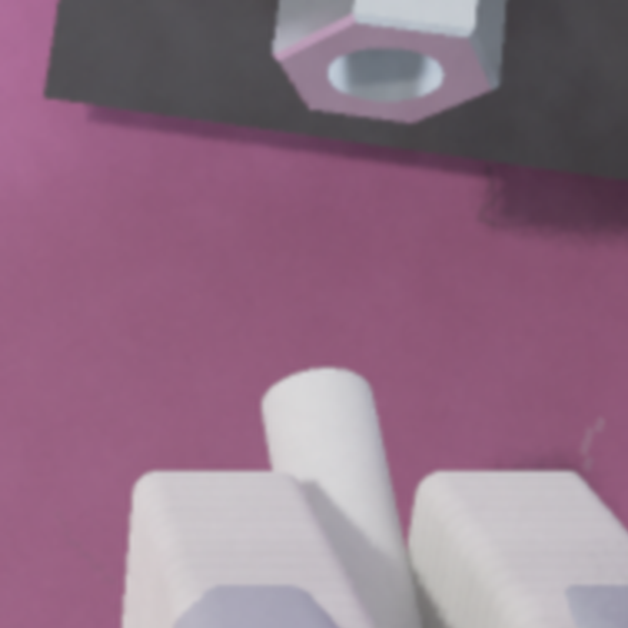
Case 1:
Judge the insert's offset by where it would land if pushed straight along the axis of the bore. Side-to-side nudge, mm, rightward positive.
2.2 mm
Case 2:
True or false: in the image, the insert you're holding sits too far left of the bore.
True
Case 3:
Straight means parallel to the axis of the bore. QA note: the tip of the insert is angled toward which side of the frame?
Left
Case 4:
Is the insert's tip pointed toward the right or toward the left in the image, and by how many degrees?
Toward the left, 14°
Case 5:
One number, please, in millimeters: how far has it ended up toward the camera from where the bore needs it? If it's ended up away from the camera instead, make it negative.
-1.8 mm
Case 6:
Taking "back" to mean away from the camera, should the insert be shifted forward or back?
forward
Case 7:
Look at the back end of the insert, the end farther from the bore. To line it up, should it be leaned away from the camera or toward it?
Away
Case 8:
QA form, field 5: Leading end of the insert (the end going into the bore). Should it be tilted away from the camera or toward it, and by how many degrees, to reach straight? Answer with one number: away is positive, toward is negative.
-17°
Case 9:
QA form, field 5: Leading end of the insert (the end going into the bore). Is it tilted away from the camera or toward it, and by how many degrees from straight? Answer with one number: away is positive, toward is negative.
17°
